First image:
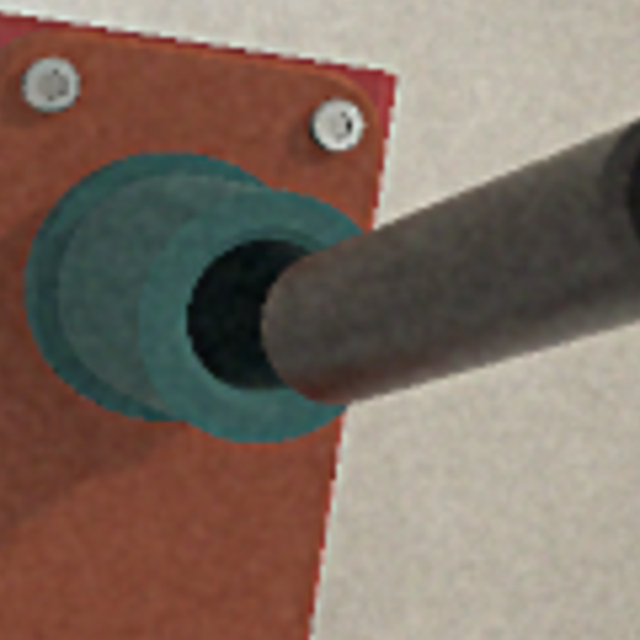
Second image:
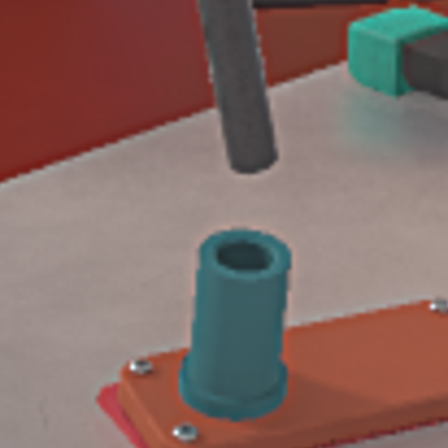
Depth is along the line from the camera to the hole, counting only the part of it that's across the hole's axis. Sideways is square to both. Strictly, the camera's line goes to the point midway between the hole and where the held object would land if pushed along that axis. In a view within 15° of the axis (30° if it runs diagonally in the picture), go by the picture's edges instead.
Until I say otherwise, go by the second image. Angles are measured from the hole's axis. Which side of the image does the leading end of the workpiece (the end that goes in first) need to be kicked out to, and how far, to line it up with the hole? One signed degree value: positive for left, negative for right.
13.1°
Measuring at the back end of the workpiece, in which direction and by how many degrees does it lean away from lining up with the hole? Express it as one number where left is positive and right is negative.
+13.1°
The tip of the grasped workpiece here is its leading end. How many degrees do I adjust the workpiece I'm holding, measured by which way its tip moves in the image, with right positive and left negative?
-13.1°
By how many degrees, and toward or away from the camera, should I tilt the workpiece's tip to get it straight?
2.9 degrees, toward the camera.
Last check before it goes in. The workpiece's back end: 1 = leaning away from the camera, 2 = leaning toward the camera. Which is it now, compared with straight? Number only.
2
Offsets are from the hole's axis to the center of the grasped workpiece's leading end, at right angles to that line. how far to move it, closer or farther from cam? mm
farther, 2.5 mm
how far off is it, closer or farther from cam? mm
closer, 2.5 mm
